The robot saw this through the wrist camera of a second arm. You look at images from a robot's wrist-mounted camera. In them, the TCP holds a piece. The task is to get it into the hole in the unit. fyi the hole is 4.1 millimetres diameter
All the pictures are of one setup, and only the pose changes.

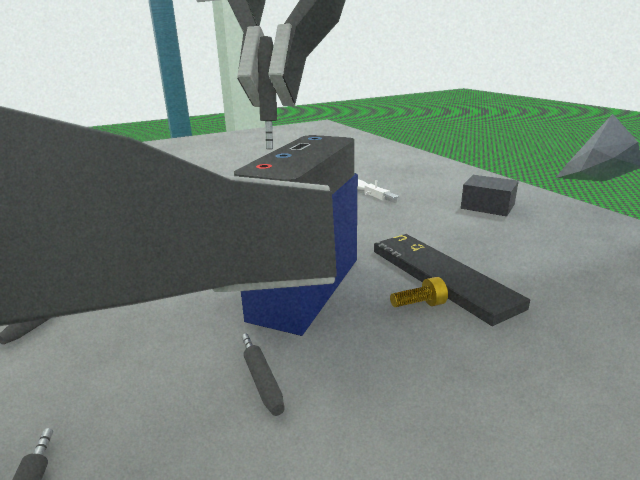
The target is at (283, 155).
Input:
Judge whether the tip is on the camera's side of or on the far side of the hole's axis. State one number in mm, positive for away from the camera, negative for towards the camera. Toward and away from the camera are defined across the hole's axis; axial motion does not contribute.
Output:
-3.4
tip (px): (269, 149)

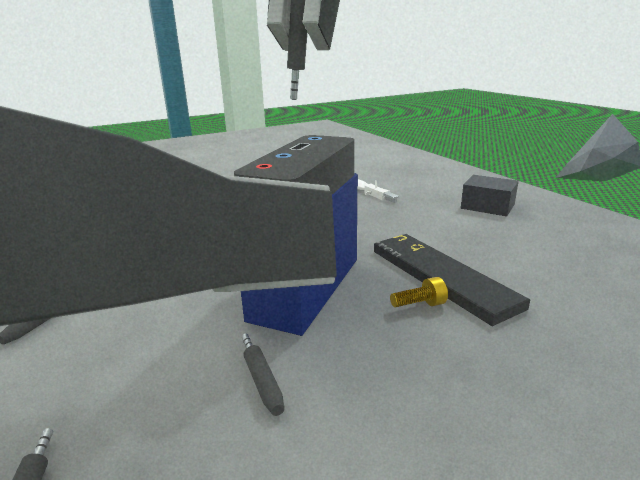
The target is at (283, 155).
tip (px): (293, 99)

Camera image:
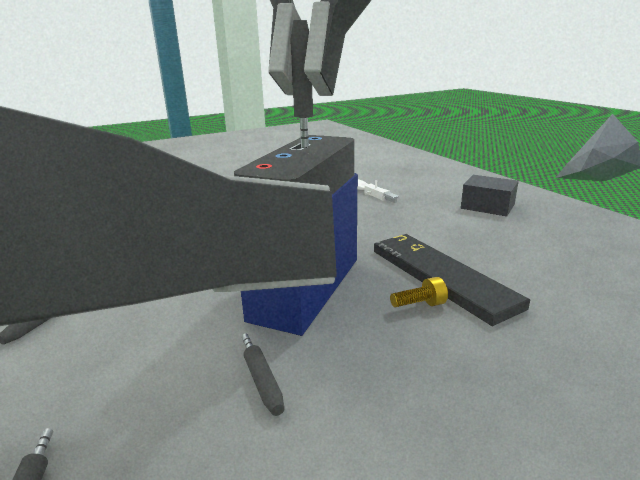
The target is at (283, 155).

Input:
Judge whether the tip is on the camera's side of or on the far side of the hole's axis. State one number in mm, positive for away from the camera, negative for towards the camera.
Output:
-23.4
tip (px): (304, 147)

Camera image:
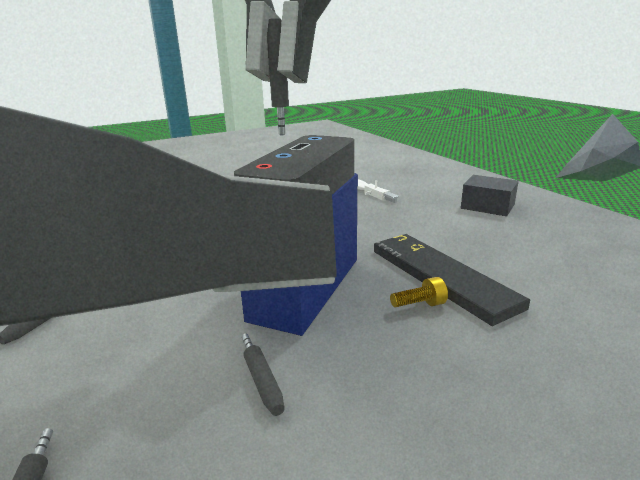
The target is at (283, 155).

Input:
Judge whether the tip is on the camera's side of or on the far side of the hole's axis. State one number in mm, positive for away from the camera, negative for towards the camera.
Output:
-0.1
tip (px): (282, 134)

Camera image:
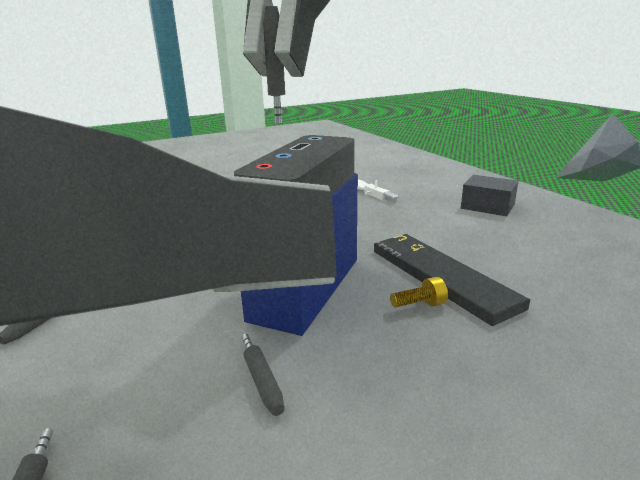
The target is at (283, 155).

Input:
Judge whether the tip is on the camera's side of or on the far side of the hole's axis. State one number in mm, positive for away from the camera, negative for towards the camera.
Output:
1.9
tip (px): (278, 123)

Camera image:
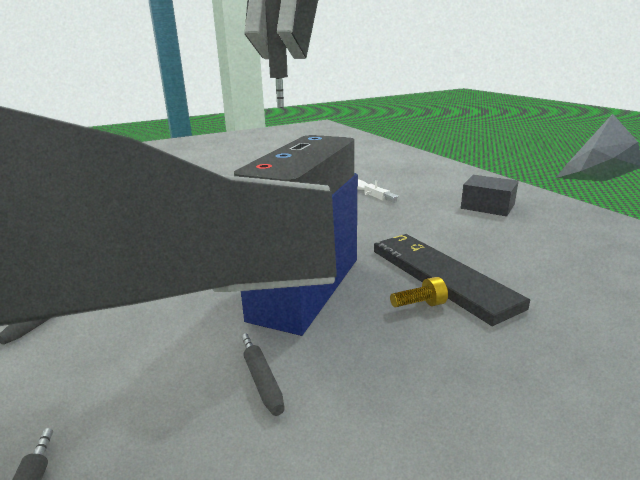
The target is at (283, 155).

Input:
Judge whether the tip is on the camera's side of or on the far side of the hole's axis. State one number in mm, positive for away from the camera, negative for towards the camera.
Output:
0.0
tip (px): (280, 107)

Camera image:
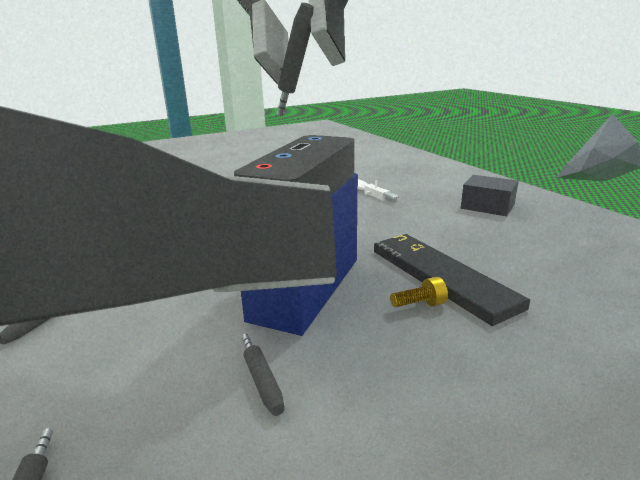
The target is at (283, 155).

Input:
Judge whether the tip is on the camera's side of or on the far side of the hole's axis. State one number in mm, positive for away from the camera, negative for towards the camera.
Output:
2.9
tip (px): (279, 115)

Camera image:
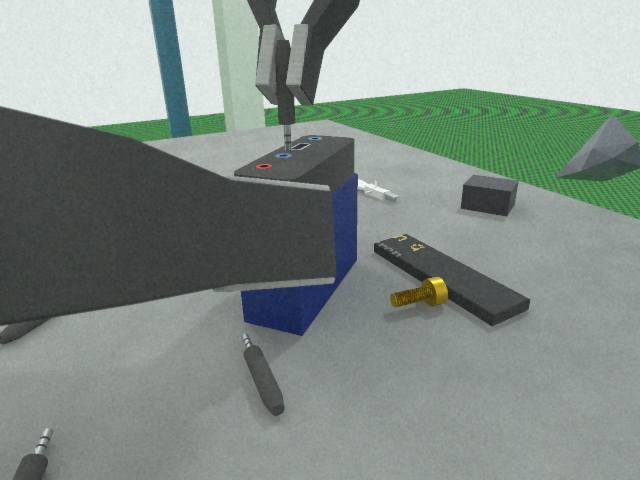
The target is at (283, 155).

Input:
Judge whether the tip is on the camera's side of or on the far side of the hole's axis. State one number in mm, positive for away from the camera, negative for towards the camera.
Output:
2.5
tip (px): (288, 151)
